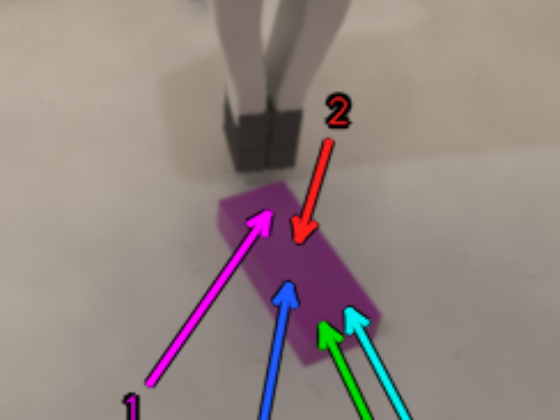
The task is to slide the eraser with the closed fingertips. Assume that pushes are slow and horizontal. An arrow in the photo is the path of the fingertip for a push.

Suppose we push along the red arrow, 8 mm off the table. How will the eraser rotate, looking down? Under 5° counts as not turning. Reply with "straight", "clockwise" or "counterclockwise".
counterclockwise
